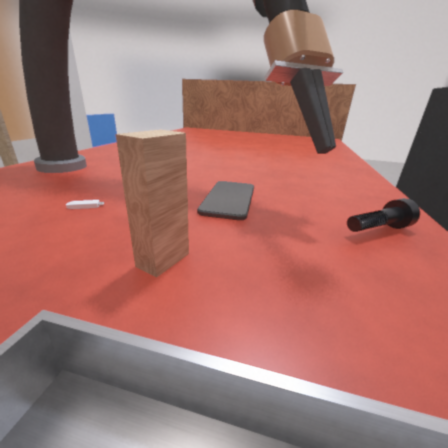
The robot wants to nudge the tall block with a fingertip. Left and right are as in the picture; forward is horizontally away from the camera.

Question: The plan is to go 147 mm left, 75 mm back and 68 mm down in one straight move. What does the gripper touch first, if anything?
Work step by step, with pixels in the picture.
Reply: Path of the gripper's tip: (326, 151) to (183, 234)
Height above the table: 95 mm to 26 mm
After 164 mm, a finger hits the tall block at (187, 211).
Answer: The tall block
